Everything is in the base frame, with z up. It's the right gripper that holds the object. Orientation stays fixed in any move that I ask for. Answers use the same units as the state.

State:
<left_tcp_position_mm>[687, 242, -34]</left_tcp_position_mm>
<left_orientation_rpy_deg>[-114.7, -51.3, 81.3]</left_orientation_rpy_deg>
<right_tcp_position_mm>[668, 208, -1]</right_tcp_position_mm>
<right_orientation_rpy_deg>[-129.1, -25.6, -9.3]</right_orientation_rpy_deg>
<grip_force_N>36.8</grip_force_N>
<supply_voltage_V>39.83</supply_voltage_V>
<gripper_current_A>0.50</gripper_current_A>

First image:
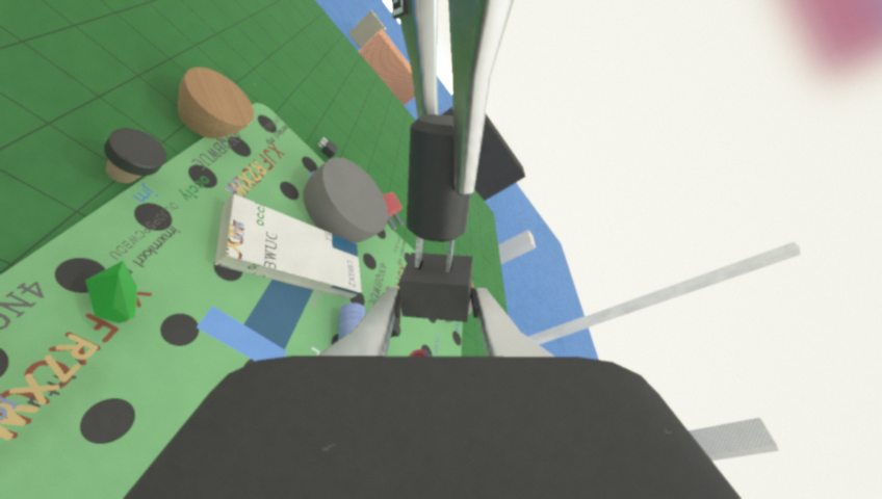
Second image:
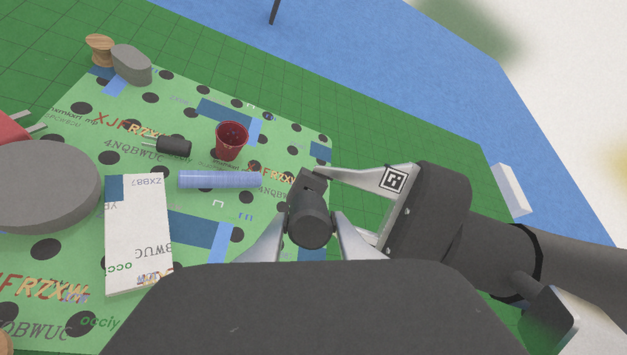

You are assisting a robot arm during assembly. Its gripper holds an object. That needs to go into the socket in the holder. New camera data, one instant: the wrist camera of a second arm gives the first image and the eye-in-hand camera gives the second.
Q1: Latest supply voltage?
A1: 39.83 V
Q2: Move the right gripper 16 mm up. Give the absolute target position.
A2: [668, 208, 15]
